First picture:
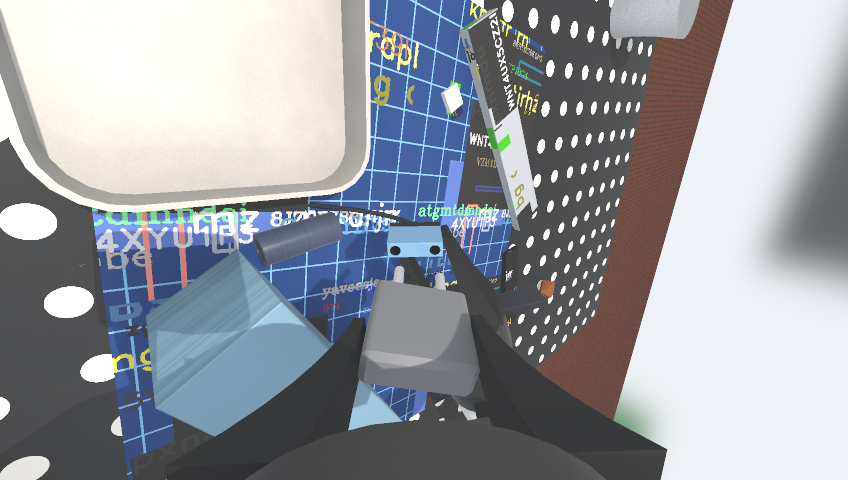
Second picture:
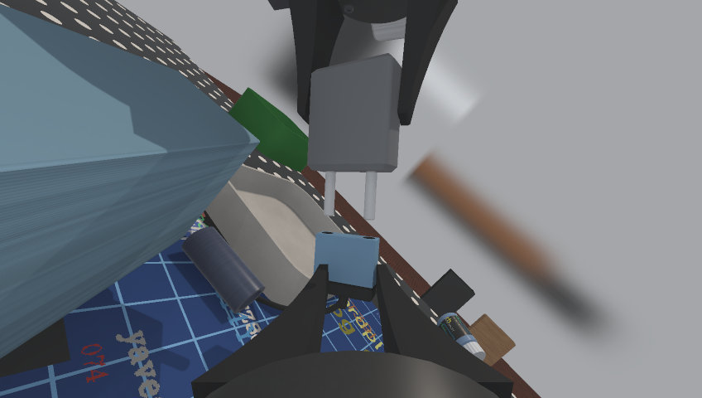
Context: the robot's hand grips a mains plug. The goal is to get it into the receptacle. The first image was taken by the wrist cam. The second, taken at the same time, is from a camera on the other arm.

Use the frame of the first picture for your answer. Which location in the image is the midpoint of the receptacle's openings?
(415, 250)
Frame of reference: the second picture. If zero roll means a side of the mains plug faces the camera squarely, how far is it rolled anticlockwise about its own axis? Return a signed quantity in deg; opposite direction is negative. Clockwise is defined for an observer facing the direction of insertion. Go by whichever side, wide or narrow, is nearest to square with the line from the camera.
-30
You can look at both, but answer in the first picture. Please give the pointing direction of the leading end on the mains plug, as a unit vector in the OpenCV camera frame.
[-0.01, -0.45, 0.89]
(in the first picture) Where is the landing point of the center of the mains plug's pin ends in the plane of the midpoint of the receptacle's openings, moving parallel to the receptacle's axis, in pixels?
(419, 263)
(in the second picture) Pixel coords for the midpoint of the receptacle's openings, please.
(347, 235)
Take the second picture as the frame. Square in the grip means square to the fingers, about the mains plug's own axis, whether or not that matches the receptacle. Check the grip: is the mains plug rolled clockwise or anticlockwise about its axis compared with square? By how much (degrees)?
clockwise, 12°
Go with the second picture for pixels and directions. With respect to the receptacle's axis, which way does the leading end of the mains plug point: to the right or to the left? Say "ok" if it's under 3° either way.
ok
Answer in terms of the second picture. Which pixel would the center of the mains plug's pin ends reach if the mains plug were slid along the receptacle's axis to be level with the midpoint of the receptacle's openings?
(346, 238)
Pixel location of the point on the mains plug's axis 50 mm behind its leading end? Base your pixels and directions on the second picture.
(354, 93)
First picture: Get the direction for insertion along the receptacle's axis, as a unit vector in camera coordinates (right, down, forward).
[-0.03, -0.45, 0.89]
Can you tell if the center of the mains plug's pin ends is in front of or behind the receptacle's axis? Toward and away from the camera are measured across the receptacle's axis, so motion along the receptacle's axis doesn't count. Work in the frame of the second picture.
in front
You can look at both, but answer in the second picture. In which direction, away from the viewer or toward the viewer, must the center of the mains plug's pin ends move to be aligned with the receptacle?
away
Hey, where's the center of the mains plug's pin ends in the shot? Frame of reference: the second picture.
(348, 217)
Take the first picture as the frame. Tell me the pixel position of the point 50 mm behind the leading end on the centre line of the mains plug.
(418, 353)
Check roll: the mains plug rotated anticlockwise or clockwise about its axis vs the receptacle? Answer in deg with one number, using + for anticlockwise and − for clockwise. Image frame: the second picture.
-12
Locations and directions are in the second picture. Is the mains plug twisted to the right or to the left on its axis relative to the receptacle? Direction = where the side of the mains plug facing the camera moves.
left
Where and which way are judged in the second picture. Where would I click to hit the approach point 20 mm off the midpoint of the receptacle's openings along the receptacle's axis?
(350, 189)
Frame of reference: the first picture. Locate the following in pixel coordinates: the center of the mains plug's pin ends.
(419, 272)
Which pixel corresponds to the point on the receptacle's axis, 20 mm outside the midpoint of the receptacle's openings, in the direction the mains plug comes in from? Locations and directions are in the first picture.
(415, 272)
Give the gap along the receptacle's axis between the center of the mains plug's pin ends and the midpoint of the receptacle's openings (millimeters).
8 mm
